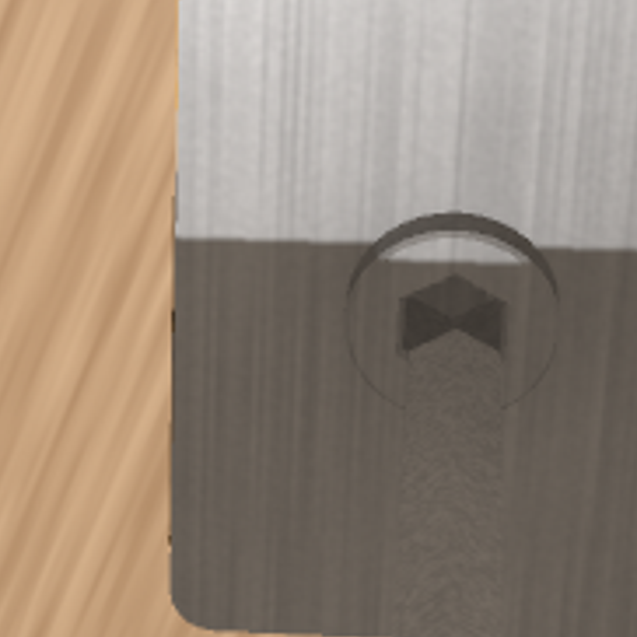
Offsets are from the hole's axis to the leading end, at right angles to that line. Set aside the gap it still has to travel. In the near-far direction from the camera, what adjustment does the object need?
Move it nearer the camera.

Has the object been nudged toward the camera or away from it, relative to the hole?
Away from it
